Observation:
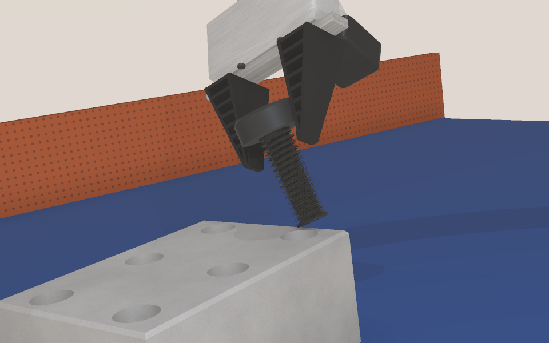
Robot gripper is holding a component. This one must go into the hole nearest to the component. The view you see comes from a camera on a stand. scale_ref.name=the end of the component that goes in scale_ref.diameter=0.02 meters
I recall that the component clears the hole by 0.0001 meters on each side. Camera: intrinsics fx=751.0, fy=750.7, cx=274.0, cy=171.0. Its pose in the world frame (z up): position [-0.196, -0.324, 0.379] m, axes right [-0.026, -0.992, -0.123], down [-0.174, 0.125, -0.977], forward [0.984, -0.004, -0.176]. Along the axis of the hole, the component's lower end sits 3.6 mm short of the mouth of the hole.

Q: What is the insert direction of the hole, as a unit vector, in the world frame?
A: [0.00, 0.00, -1.00]
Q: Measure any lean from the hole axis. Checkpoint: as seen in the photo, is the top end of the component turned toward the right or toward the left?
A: left
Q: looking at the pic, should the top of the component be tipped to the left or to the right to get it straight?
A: right
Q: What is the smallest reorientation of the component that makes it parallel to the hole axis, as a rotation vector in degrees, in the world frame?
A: [17, -13, 0]
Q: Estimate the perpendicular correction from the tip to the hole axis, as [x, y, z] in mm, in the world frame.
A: [-12.4, 8.9, 0.0]
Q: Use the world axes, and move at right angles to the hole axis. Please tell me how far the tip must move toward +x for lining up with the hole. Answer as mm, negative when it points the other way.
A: -12.4
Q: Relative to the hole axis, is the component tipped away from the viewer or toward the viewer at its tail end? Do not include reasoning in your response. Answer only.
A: away
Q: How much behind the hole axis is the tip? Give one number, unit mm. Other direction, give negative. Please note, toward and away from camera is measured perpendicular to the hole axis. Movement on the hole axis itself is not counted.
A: +12.8
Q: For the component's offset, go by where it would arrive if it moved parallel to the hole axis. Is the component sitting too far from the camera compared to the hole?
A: Yes
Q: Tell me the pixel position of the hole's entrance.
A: (299, 235)
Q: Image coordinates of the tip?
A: (313, 220)
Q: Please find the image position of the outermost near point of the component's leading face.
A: (312, 221)
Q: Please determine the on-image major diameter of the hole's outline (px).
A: 38
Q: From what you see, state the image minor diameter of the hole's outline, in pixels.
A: 10
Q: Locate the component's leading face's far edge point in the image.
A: (313, 220)
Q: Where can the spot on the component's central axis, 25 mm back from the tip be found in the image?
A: (294, 179)
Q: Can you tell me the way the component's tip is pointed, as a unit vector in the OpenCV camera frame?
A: [0.41, 0.91, -0.05]
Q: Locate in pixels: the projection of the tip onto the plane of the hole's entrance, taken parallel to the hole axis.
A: (313, 227)
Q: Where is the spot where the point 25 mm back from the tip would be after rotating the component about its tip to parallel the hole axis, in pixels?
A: (307, 176)
